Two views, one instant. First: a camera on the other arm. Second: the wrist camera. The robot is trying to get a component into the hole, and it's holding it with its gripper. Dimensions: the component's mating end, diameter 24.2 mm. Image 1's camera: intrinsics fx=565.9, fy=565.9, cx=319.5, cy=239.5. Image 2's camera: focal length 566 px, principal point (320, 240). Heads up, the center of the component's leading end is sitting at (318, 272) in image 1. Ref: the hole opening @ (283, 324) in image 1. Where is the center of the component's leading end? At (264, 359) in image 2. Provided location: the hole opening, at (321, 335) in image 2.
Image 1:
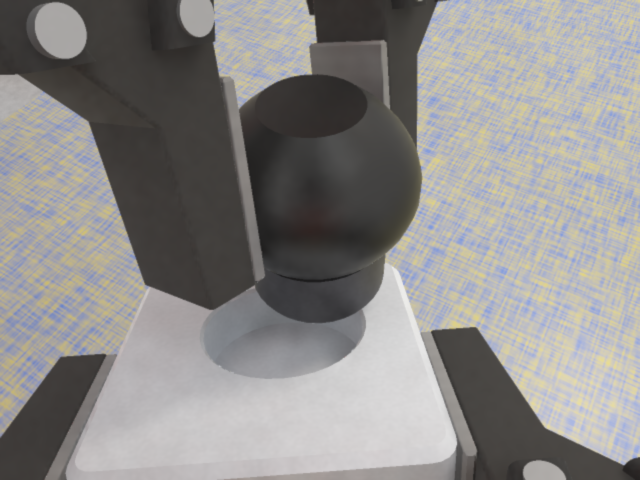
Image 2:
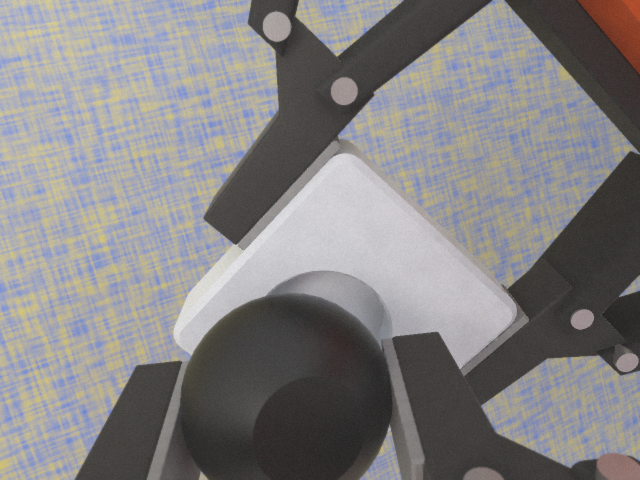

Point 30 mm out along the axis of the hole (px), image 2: (329, 435)
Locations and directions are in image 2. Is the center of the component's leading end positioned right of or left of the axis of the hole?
Left
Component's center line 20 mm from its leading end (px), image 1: (314, 191)
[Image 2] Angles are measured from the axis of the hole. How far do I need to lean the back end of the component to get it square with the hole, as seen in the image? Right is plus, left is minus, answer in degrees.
-13°
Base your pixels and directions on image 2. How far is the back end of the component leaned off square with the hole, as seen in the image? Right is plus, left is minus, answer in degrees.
13°
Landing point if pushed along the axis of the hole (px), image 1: (319, 293)
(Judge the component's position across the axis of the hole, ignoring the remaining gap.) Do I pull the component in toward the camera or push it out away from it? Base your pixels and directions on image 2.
Pull it in toward the camera, 3 mm.
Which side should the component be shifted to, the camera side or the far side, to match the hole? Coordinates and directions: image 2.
The camera side, 3 mm.
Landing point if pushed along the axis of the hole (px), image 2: (265, 347)
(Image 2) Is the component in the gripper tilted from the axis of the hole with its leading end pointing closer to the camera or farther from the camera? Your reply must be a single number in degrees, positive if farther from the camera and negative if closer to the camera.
17
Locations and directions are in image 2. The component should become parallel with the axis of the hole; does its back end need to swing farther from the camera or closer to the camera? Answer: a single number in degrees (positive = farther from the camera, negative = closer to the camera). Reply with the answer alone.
17
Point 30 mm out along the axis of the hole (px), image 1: (266, 158)
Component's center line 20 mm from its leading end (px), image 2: (285, 393)
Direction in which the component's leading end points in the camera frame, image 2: [-0.27, -0.07, 0.96]
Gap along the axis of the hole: 5 mm
